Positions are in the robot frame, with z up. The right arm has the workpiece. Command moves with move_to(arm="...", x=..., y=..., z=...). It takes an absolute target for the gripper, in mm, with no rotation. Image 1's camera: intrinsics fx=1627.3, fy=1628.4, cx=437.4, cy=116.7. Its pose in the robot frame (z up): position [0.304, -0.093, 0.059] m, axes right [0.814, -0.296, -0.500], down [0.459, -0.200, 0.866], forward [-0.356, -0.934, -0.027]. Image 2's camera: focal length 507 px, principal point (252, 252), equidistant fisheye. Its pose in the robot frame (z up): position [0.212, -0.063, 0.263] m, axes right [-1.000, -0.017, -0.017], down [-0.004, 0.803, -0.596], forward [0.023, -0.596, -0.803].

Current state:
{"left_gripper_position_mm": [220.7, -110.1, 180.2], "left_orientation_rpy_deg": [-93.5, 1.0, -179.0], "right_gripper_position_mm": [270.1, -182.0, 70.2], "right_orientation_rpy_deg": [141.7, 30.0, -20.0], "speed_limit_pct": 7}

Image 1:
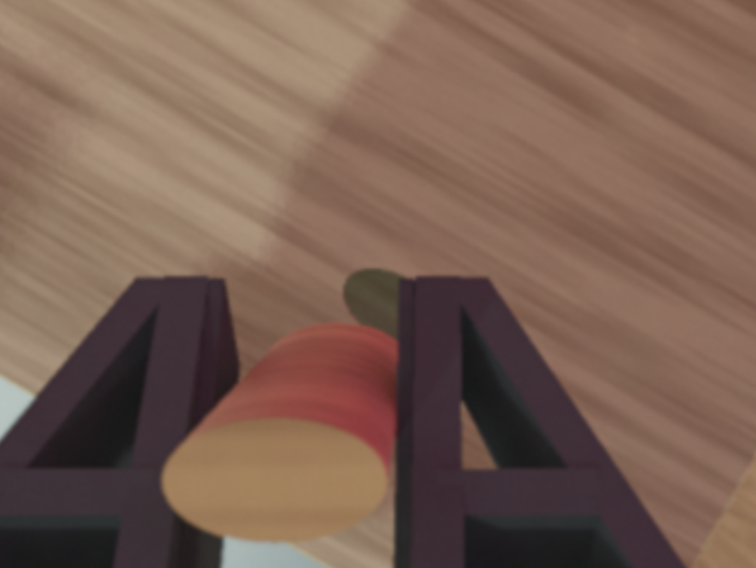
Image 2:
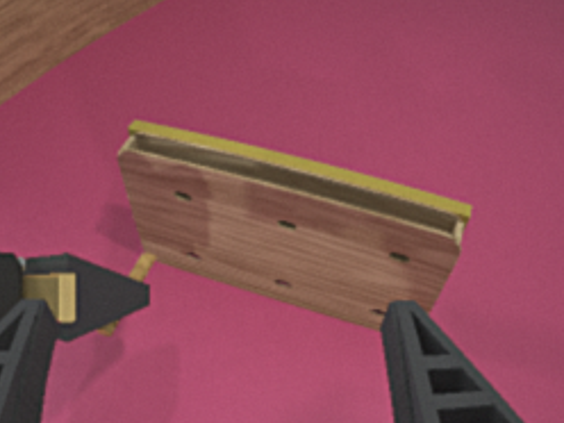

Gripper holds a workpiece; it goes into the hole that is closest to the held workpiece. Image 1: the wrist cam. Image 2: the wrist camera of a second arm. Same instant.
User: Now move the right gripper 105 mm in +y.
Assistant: move_to(arm="right", x=270.1, y=-77.0, z=70.2)
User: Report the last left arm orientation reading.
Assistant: [-93.5, 1.0, -179.0]
